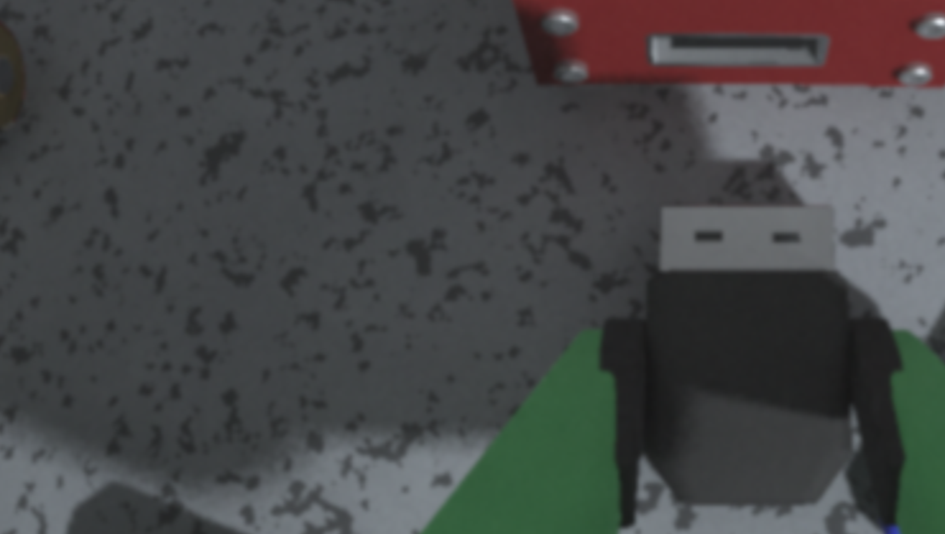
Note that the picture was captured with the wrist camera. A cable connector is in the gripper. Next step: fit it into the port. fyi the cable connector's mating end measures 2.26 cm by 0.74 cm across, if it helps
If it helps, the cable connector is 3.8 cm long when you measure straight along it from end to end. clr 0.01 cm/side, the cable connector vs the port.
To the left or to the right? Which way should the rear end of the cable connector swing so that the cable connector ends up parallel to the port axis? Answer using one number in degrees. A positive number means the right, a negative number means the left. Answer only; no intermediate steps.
-0.1

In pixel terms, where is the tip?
[746, 214]

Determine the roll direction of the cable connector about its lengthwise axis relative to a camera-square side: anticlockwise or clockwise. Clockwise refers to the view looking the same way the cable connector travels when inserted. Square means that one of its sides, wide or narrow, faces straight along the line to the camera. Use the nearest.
Clockwise

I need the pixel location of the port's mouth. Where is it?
[737, 49]

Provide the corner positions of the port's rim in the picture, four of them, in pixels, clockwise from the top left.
[651, 36], [823, 37], [818, 63], [653, 62]

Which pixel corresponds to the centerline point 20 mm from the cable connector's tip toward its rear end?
[747, 361]

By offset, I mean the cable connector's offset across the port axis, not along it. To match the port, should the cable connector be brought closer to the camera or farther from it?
Closer

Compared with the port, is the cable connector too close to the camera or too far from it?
Too far

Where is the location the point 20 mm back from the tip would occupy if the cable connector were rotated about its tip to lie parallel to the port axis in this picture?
[747, 361]

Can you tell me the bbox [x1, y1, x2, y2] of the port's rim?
[651, 36, 823, 63]

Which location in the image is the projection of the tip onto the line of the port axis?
[738, 200]

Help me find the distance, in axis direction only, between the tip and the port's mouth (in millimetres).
22
